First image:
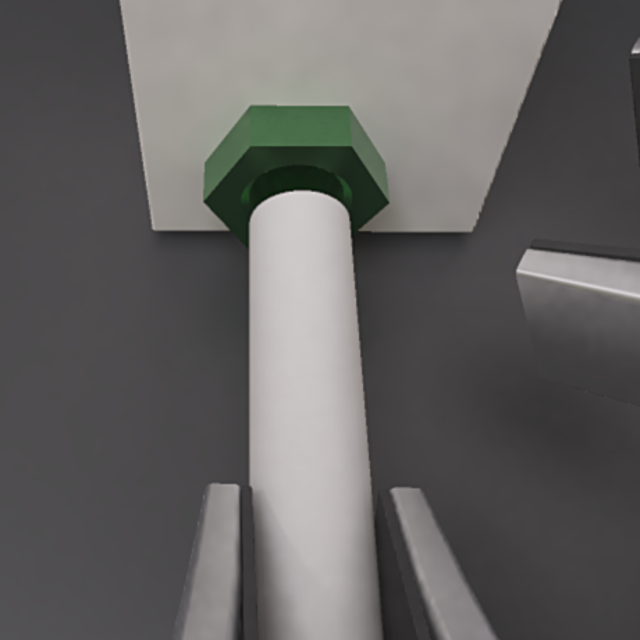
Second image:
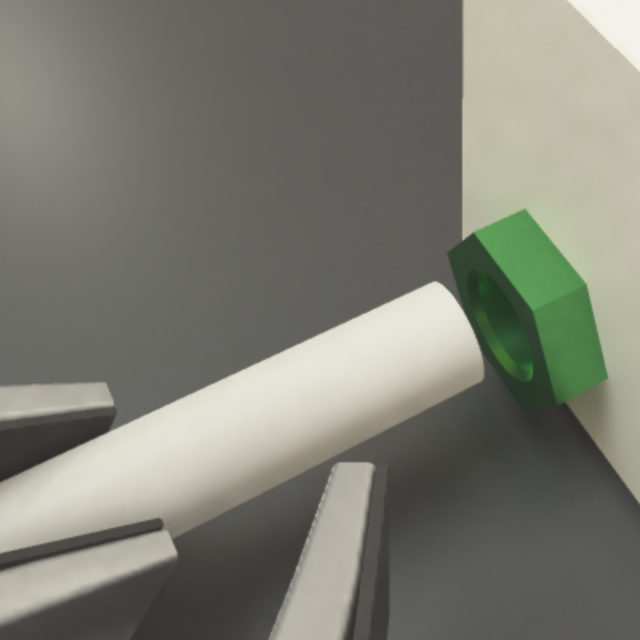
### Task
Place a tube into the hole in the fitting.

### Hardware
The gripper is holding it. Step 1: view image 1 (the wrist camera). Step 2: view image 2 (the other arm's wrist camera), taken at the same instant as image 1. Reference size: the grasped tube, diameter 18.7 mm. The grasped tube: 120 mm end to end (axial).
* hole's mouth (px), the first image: x=296, y=202
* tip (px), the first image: x=299, y=223
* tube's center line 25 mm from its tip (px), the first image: x=304, y=337
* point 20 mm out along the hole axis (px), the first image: x=299, y=285
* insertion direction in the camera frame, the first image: [0.01, -0.84, 0.55]
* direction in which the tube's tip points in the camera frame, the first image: [0.01, -0.84, 0.55]
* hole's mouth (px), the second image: x=499, y=325
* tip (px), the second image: x=455, y=332
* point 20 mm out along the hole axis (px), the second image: x=398, y=374
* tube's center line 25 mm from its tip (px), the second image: x=321, y=397
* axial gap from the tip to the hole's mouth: 8.8 mm
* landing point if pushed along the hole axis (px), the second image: x=500, y=310
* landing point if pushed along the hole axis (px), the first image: x=298, y=187

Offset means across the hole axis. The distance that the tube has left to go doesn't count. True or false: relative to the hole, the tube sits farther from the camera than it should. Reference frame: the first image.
False

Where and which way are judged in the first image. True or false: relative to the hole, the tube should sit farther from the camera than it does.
True

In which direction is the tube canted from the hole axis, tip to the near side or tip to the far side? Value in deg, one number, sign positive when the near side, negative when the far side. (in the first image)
0

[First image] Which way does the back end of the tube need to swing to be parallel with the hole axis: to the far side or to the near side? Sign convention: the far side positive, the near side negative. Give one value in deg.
0
